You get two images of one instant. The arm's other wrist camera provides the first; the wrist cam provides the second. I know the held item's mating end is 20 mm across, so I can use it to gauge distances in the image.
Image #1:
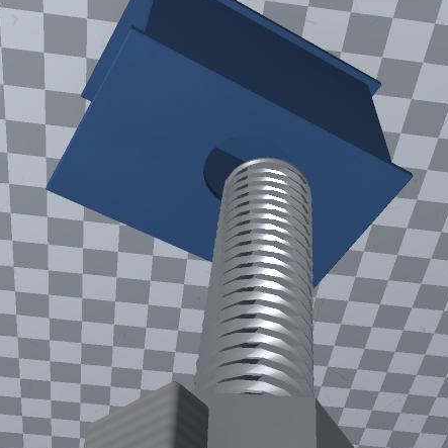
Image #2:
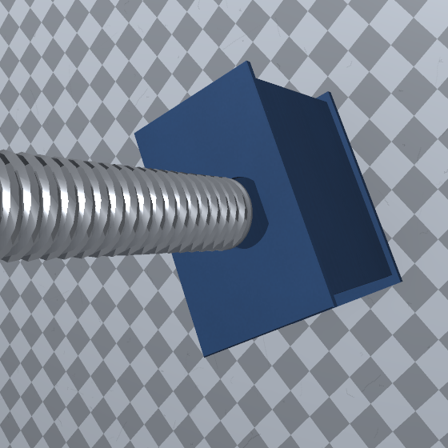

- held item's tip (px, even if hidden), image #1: (267, 192)
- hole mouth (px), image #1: (247, 172)
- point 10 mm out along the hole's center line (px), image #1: (247, 197)
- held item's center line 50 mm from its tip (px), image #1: (255, 363)
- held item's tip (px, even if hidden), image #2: (225, 214)
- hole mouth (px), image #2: (239, 213)
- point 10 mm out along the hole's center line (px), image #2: (216, 213)
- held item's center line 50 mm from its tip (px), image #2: (31, 207)
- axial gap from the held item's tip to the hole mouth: 0.0125 m
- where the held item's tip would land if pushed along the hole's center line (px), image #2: (254, 213)
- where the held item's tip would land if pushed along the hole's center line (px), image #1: (265, 161)
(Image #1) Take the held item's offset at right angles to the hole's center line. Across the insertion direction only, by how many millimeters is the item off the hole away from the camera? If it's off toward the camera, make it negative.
-3.1 mm
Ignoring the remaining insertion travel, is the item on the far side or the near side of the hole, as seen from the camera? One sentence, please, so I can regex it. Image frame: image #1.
It is on the near side.
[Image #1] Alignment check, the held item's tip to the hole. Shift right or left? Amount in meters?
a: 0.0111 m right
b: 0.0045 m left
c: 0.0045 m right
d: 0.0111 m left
b
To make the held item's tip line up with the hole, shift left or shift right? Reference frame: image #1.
left
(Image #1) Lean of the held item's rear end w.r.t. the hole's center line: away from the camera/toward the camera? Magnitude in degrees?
toward, 1°
